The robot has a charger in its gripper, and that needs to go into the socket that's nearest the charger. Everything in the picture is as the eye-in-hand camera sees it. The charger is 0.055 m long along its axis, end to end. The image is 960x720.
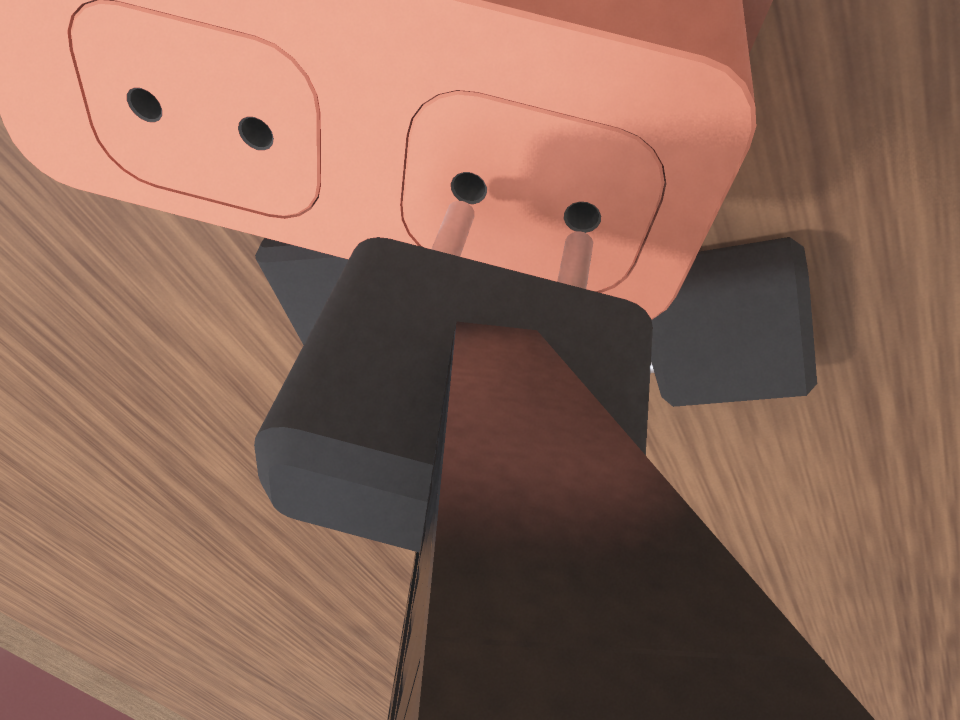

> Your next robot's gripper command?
It's lined up and straight, so slide it straight in.

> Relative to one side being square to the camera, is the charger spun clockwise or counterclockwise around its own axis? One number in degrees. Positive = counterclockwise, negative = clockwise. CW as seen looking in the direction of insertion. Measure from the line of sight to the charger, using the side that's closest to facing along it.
+1

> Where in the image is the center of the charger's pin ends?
[520, 225]

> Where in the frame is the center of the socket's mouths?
[525, 202]

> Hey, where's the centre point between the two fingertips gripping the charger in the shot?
[479, 393]

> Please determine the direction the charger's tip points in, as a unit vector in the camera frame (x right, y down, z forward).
[0.20, -0.71, 0.67]

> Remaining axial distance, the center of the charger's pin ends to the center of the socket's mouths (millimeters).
6.3 mm

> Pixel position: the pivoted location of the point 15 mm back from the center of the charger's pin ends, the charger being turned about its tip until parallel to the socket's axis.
[503, 287]

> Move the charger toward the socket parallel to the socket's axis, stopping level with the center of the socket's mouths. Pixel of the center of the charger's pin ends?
[526, 203]
